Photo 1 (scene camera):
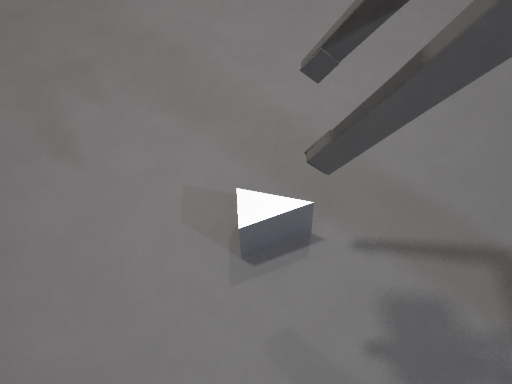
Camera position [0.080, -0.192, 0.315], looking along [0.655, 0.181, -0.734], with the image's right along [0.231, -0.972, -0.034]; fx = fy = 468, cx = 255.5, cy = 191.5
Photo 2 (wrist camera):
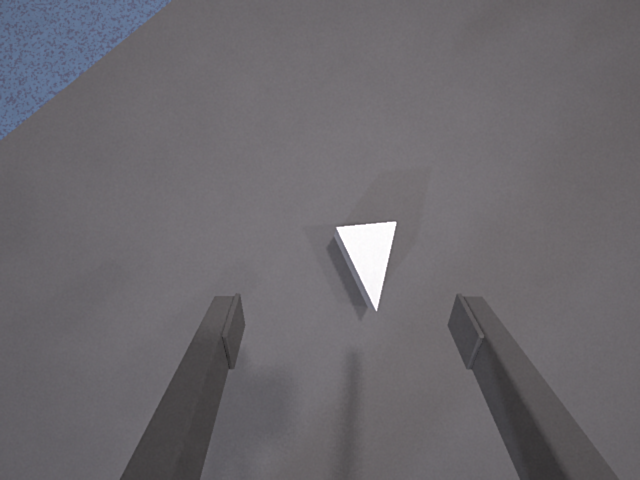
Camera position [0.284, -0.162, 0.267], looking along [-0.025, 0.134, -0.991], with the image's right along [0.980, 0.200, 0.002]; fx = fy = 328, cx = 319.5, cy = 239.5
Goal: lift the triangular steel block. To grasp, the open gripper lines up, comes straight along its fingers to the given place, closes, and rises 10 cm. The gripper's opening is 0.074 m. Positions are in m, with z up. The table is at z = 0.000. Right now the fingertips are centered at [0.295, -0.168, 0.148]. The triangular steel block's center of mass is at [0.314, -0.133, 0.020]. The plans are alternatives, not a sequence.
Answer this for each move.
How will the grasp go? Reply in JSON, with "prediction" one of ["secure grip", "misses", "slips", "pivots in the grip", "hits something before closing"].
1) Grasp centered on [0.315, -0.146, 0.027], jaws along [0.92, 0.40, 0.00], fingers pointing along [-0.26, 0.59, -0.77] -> {"prediction": "secure grip"}
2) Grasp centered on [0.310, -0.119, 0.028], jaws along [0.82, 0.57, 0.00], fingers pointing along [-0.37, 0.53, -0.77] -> {"prediction": "secure grip"}
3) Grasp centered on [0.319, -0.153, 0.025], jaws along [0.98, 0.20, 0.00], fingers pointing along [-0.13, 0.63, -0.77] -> {"prediction": "secure grip"}
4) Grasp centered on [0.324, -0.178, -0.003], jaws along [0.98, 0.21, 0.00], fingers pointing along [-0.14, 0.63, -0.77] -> {"prediction": "hits something before closing"}
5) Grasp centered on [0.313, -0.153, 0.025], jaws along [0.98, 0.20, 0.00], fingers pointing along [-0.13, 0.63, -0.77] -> {"prediction": "secure grip"}
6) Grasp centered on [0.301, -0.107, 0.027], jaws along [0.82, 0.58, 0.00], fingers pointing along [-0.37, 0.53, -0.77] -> {"prediction": "secure grip"}
